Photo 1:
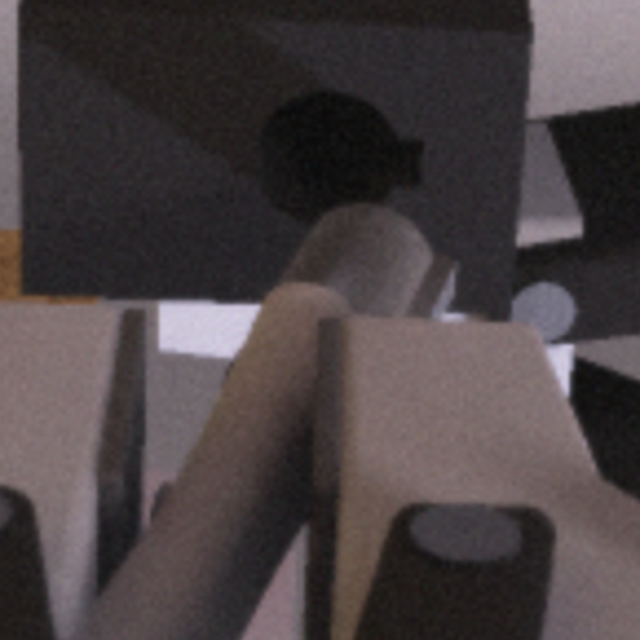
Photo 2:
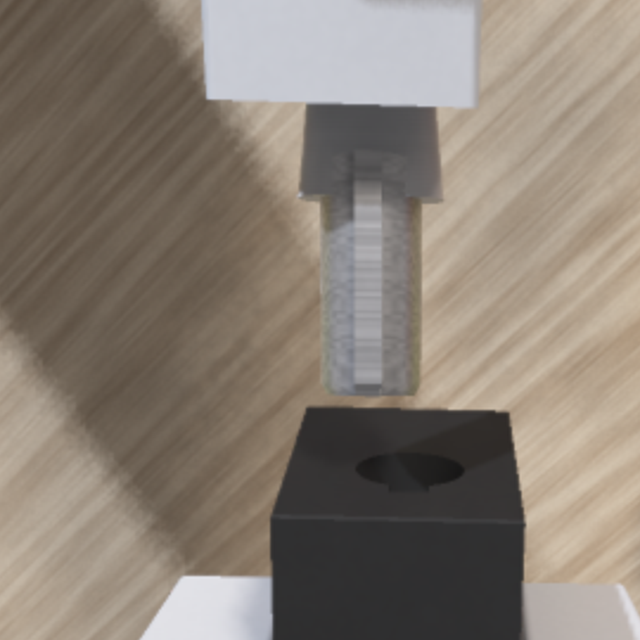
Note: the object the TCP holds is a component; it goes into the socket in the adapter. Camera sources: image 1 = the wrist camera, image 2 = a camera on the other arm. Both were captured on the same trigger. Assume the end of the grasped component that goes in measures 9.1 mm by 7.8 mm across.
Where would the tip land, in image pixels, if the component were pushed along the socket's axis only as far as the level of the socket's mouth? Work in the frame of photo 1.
(370, 208)
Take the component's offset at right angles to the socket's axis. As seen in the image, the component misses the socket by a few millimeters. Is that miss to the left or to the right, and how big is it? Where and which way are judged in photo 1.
To the right, 2.6 mm
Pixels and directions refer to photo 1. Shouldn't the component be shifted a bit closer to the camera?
Yes
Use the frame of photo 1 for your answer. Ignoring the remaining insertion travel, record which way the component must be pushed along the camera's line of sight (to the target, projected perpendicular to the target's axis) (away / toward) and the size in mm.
Toward, 3.2 mm
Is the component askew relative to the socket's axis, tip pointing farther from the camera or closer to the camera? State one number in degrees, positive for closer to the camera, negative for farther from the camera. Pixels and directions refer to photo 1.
0
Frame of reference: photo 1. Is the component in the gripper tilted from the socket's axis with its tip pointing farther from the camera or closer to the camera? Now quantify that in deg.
0°
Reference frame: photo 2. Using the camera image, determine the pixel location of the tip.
(371, 395)
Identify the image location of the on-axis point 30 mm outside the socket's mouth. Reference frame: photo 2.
(415, 84)
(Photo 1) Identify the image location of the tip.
(371, 258)
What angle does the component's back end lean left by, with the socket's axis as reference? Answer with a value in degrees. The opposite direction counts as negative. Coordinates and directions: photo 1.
14
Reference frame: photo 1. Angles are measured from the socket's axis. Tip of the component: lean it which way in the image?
Left
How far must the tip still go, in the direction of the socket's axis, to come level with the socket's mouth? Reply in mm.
6.9 mm
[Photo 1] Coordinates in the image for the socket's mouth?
(327, 159)
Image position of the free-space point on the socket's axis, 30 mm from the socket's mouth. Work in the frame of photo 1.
(323, 402)
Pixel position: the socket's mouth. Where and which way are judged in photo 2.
(410, 469)
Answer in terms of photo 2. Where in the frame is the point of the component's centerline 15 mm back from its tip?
(371, 198)
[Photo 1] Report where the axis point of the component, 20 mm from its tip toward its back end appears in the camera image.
(282, 423)
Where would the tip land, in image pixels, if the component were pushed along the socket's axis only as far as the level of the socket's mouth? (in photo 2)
(370, 479)
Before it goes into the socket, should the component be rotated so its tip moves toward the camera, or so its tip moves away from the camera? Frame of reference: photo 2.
It should be rotated so its tip moves away from the camera.
